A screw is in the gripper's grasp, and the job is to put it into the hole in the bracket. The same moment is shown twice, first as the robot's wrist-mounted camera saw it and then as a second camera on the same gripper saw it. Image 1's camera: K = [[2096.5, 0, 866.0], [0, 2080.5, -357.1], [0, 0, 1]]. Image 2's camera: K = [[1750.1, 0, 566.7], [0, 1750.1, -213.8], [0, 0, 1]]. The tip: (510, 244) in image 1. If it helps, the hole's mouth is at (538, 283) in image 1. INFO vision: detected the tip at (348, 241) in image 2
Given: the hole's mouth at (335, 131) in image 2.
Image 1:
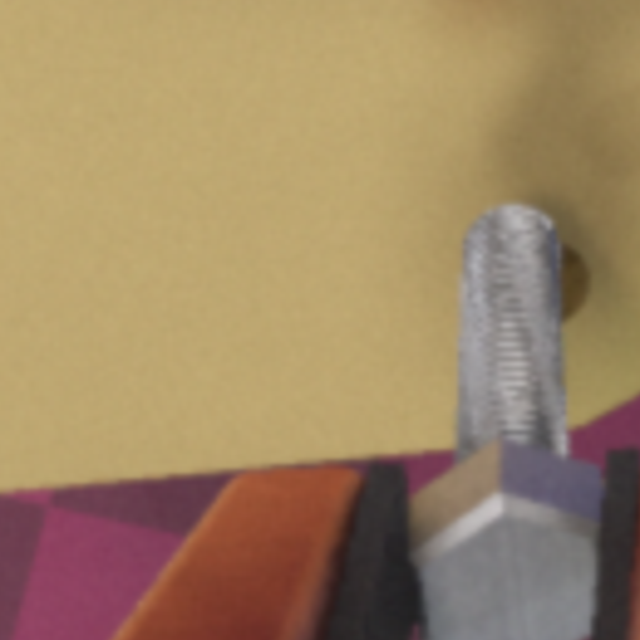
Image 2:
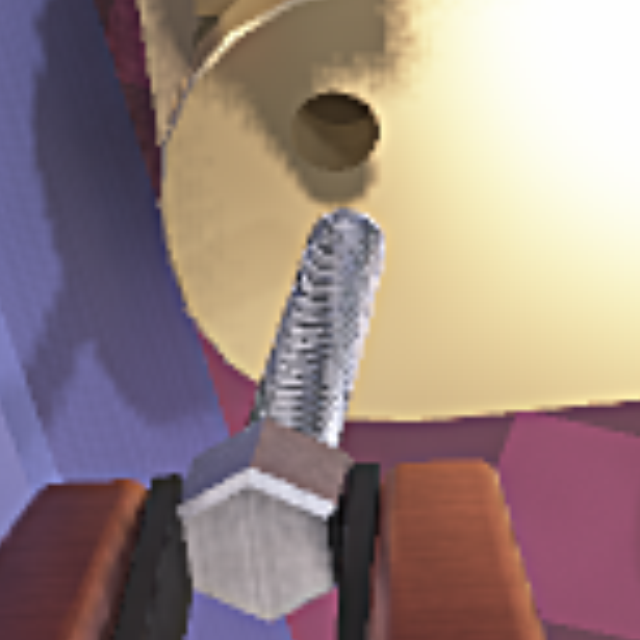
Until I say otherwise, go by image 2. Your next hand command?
Tilt the screw's back end 6° to the right, pivoting on its tip. Move the screw 1.9 mm to the left and 6.0 mm toward the viewer. Then guide it straight in.
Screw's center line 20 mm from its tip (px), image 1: (511, 439)
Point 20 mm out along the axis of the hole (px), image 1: (507, 474)
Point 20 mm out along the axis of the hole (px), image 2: (316, 282)
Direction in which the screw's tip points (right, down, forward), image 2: [0.04, -0.30, 0.95]
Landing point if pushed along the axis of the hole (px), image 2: (351, 202)
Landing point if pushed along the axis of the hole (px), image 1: (518, 199)
